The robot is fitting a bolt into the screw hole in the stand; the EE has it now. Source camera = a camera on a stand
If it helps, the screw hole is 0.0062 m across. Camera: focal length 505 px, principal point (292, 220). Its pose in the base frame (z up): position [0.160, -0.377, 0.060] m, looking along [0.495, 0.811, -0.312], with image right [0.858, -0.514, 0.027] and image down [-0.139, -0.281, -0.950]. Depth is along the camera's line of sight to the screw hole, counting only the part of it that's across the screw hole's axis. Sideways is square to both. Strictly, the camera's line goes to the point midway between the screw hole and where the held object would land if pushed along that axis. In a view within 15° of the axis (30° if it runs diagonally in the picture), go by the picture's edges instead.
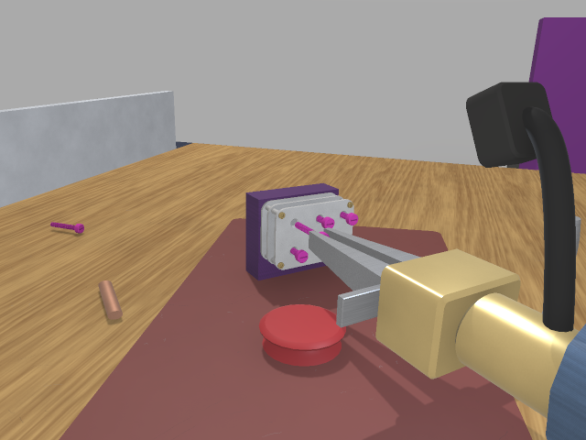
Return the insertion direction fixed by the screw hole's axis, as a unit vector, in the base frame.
[0.00, 1.00, 0.00]
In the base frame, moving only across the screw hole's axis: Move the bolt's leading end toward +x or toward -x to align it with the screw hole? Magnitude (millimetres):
0.0 mm
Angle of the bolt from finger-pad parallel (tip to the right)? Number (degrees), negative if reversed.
0
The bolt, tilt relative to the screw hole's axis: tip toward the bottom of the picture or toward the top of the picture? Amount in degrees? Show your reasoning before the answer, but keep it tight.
Tip at (297, 224)
10 mm back along its center line: (303, 228)
If it were straight, that would be at (303, 228)
The difference has a component of 0.0 px toward the top of the picture
At about 1.12 px/mm, that's 0.0 / 1.12 = 0.0 mm
Its tail end leans asin(0.0 / 10) = 0° that way
Answer: 0°
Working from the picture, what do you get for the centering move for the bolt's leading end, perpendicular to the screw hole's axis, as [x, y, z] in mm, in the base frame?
[0.0, 0.0, 0.1]
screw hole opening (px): (294, 223)
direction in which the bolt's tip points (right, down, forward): [-0.51, -0.28, 0.81]
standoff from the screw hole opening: 4.9 mm
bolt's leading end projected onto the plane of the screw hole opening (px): (294, 223)
